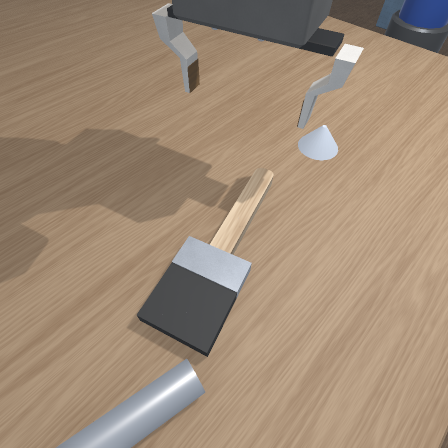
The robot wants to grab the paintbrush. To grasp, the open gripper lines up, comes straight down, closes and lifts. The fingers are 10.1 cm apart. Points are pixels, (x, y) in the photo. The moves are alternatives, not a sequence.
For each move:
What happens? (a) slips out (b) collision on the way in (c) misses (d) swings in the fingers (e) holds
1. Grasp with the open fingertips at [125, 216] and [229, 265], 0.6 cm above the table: b
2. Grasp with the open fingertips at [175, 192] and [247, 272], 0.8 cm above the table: b
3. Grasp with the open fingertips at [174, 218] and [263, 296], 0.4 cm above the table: e
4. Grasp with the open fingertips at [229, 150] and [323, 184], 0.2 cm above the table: c
